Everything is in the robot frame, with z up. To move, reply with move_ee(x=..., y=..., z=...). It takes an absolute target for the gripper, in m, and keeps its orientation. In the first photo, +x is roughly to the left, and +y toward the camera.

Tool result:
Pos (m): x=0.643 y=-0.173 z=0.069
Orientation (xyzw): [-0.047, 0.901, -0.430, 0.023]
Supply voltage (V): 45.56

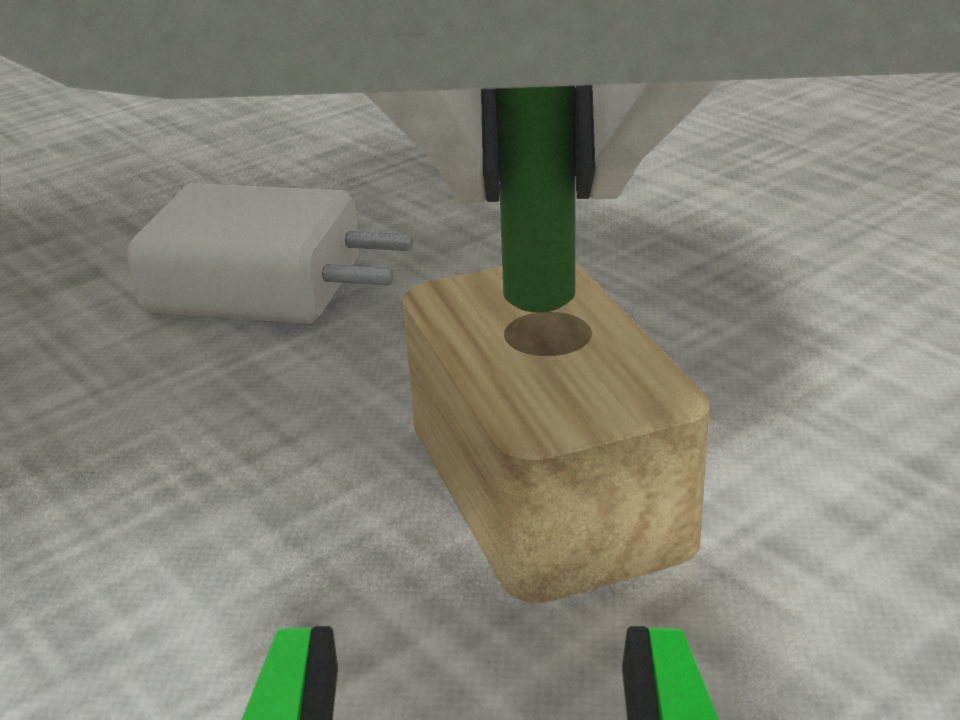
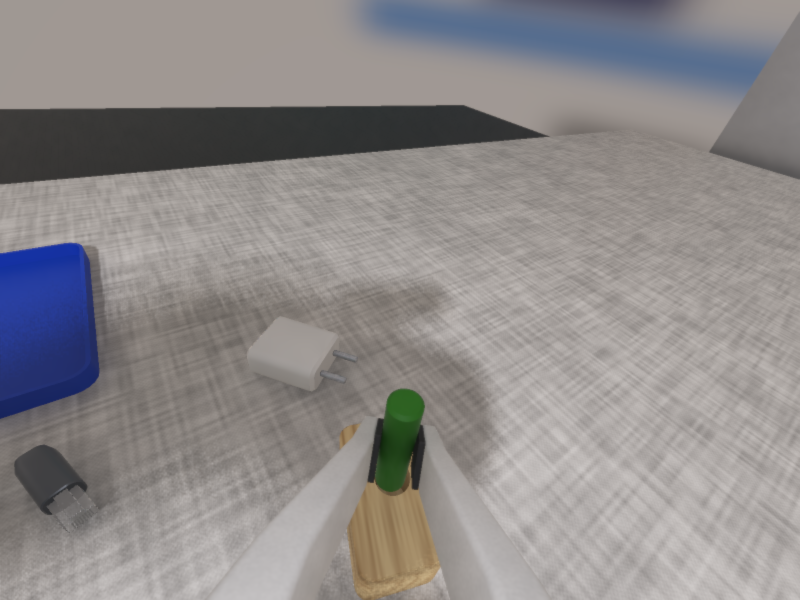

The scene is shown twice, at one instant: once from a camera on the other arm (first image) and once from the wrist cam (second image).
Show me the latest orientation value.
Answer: [-0.047, 0.901, -0.430, 0.023]
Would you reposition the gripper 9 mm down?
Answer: move_ee(x=0.643, y=-0.173, z=0.060)
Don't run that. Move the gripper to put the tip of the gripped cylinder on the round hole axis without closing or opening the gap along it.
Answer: move_ee(x=0.642, y=-0.178, z=0.069)
